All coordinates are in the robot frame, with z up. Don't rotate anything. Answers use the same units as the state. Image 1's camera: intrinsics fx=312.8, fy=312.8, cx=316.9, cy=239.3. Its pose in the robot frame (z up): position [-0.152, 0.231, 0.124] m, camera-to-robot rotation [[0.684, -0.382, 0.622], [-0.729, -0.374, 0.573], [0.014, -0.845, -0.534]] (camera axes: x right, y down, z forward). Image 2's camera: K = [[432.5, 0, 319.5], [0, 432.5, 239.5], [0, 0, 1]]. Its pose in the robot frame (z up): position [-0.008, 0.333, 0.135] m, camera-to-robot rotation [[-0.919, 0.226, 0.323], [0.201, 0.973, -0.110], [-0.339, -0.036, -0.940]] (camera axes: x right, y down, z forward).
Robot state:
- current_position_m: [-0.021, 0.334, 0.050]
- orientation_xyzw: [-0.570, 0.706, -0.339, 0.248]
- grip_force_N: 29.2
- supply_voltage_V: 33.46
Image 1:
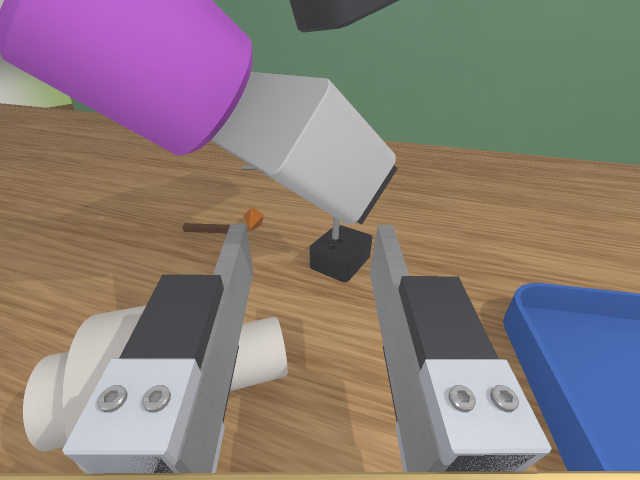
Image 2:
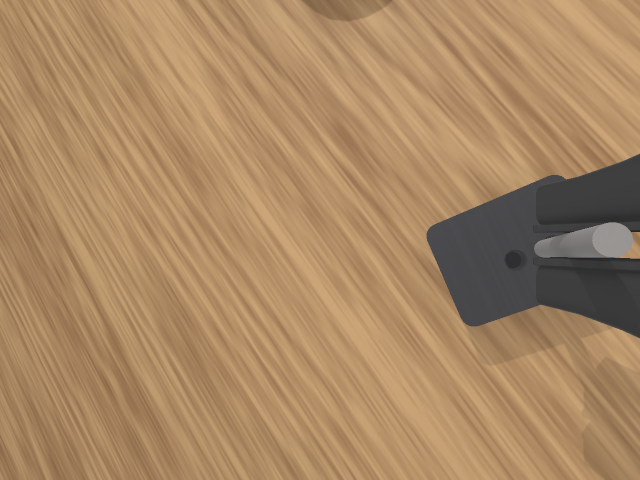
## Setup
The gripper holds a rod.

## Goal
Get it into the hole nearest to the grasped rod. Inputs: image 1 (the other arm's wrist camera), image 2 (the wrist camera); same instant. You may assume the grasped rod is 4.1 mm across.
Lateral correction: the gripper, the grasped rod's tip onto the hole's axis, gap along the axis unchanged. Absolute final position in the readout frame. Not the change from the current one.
[-0.024, 0.334, 0.050]
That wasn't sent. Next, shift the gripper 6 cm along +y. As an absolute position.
[-0.021, 0.394, 0.050]
